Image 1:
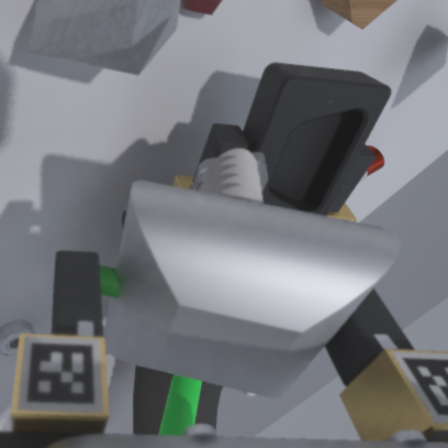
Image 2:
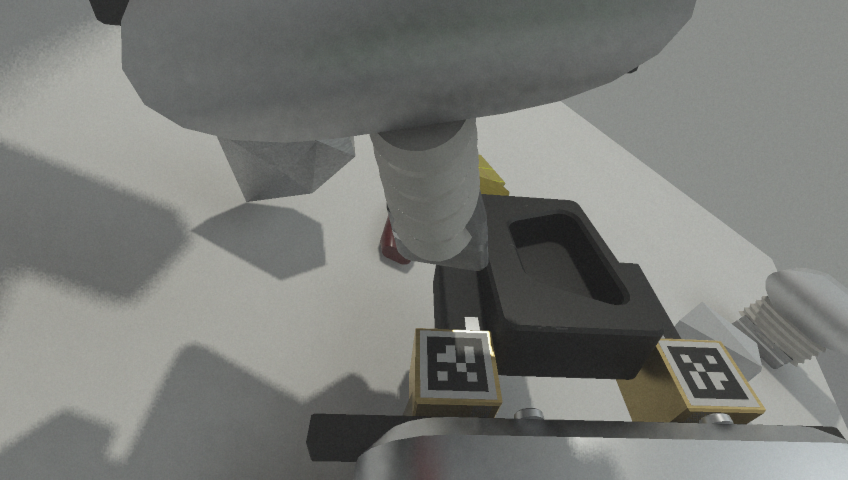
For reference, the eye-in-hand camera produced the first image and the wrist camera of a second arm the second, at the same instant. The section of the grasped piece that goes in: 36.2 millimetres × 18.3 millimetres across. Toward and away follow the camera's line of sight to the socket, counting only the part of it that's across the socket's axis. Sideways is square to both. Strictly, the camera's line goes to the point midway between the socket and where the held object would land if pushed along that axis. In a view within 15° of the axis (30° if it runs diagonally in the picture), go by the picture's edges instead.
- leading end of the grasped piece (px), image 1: (218, 192)
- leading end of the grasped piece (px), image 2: (437, 220)

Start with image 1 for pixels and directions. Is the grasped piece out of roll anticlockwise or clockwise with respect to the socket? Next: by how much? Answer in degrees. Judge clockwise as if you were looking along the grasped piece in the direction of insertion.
1 deg anticlockwise

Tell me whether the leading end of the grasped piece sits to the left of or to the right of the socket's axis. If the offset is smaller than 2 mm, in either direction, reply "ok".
left

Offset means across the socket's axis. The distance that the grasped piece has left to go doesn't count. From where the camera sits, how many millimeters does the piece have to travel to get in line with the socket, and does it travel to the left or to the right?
28.8 mm, to the right
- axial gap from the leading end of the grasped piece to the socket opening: 11.3 mm
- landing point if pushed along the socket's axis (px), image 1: (209, 176)
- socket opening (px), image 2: (557, 247)

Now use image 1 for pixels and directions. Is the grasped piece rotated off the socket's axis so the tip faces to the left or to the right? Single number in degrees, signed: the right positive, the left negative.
14

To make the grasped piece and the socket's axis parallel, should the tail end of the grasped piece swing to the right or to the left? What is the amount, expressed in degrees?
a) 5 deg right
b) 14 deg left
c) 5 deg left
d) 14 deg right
d
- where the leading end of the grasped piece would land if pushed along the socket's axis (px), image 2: (432, 258)
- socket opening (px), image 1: (311, 164)
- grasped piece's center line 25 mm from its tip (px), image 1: (219, 242)
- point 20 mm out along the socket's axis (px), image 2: (581, 181)
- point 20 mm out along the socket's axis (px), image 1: (340, 193)
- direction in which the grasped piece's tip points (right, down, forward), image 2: [0.14, 0.73, 0.66]

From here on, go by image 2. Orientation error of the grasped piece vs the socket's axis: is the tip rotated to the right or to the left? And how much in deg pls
10 deg right

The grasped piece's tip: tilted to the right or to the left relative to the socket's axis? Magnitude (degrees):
10 deg right
